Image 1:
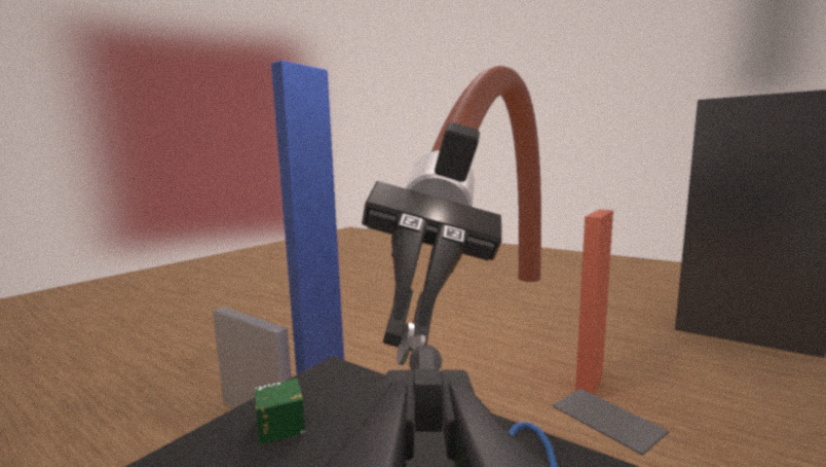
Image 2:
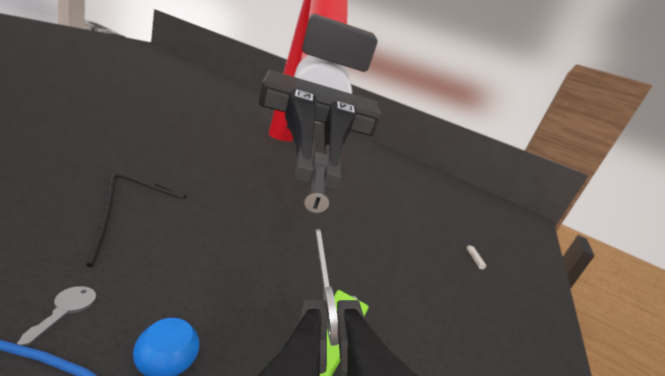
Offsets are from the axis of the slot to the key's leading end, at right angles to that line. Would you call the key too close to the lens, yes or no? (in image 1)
Yes
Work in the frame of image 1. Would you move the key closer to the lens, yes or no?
No
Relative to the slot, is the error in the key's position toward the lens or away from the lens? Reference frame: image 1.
Toward the lens
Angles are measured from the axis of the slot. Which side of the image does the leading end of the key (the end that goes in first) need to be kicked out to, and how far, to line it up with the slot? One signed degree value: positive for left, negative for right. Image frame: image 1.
14°
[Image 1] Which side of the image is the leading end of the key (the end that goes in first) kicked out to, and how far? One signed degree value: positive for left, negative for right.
-14°
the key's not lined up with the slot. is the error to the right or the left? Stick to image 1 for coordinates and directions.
to the left
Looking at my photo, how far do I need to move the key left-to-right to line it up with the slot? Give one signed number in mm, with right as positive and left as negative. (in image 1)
+1 mm
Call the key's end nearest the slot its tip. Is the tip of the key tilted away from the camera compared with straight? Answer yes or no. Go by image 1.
no
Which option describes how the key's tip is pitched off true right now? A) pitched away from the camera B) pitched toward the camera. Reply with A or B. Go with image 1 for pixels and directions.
B
